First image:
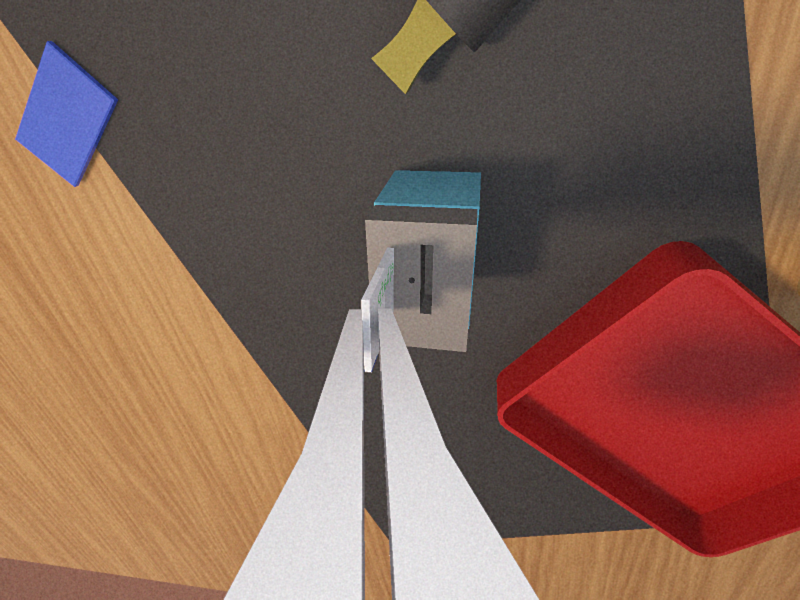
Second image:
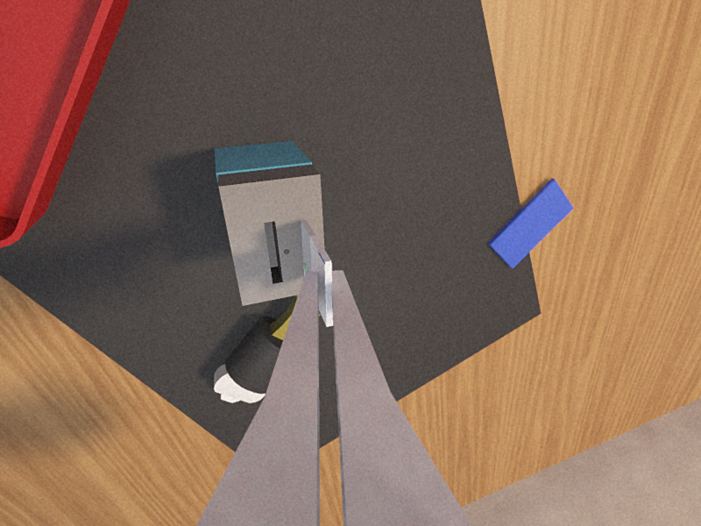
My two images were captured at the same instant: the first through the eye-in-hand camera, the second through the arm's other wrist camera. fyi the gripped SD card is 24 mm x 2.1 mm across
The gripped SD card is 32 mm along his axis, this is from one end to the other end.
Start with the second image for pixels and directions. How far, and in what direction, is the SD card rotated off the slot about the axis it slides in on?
2 degrees clockwise

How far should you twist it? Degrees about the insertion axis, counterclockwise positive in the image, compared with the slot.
+2

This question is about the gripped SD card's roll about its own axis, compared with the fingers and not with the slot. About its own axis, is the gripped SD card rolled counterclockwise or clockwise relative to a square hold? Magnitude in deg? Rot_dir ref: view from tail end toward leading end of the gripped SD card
0°

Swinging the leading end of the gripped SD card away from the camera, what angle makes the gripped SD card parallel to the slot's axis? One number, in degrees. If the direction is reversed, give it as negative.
0
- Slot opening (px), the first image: (426, 281)
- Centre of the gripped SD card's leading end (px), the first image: (390, 280)
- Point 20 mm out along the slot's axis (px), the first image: (418, 315)
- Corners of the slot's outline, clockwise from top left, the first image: (420, 244), (433, 245), (431, 314), (419, 313)
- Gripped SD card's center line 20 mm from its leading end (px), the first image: (376, 313)
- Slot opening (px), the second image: (273, 253)
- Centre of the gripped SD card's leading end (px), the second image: (305, 249)
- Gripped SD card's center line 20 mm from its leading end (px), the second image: (318, 276)
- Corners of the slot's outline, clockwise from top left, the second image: (263, 222), (275, 221), (282, 282), (272, 284)
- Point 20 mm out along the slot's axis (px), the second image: (282, 281)
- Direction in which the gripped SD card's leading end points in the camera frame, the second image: [-0.31, -0.47, 0.83]
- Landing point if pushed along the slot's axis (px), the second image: (304, 248)
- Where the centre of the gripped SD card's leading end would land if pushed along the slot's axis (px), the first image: (391, 279)
